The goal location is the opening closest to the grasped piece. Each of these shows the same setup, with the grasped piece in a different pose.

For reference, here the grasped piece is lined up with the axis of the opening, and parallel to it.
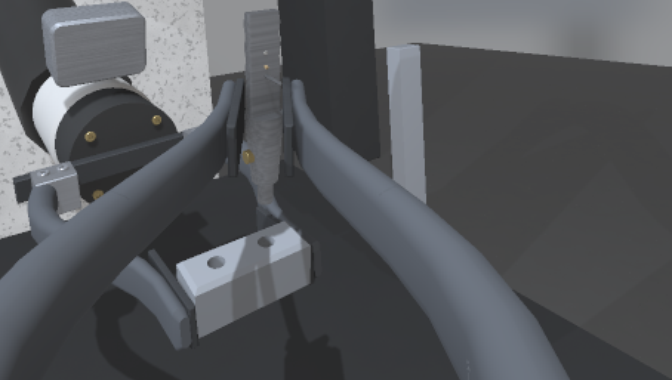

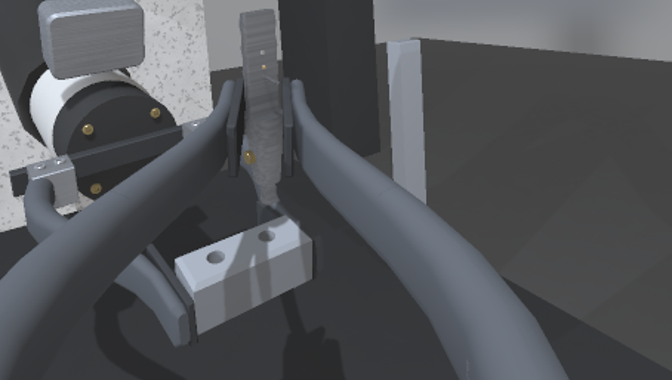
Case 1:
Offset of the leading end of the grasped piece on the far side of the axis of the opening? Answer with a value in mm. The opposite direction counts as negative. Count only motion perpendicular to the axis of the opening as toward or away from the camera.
2.8
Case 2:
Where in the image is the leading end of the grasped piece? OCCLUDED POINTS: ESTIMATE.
(268, 200)
